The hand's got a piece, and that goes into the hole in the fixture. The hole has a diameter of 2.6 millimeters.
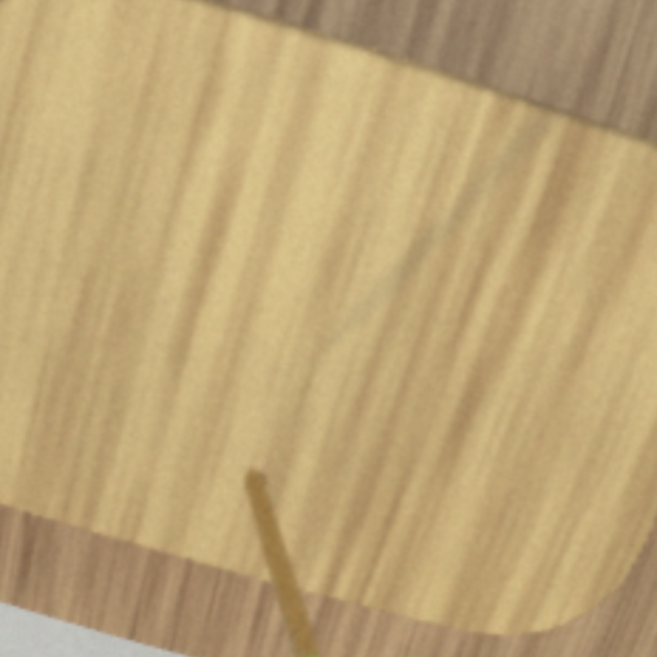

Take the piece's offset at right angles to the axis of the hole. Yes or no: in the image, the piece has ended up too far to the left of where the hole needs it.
Yes
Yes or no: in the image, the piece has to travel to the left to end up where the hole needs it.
No
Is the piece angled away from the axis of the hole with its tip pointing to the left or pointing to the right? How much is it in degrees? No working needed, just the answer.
left, 11.1 degrees
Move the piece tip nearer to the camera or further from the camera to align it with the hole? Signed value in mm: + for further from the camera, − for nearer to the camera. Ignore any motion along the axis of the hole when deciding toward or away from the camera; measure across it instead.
+5
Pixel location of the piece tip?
(250, 468)
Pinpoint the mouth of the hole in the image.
(255, 481)
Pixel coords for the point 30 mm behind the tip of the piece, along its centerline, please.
(296, 621)
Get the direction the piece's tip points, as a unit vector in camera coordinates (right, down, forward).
[-0.23, -0.29, 0.93]
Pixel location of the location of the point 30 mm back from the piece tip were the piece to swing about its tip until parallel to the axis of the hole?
(228, 620)
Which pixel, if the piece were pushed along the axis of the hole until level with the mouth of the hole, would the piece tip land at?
(254, 438)
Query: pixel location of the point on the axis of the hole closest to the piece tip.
(251, 513)
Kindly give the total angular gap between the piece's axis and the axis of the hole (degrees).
11.2 degrees
